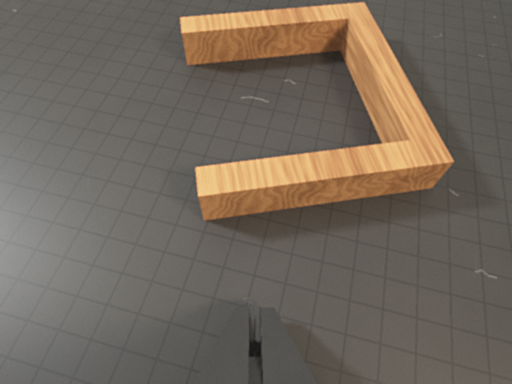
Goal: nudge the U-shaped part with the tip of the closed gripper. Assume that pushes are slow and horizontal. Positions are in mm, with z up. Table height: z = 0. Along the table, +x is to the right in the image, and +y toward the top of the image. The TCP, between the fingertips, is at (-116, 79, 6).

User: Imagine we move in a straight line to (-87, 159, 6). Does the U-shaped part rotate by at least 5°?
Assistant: No.
